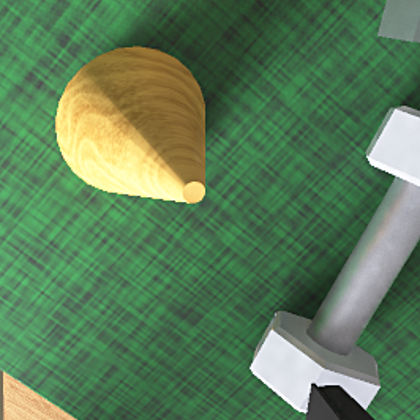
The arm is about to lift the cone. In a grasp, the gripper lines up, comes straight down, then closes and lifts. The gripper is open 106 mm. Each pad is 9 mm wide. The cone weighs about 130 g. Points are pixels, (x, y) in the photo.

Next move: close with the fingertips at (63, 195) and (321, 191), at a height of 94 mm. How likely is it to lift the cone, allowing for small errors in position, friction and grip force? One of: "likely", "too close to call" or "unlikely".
too close to call
